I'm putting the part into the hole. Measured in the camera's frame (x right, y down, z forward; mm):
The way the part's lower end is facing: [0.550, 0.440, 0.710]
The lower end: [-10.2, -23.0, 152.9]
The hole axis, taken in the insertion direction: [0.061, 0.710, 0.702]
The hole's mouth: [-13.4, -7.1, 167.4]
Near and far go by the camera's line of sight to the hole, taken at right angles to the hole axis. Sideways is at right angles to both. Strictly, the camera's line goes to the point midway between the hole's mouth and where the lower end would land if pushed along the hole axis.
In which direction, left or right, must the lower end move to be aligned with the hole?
left

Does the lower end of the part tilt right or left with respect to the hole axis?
right

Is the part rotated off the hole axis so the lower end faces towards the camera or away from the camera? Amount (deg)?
away, 8°
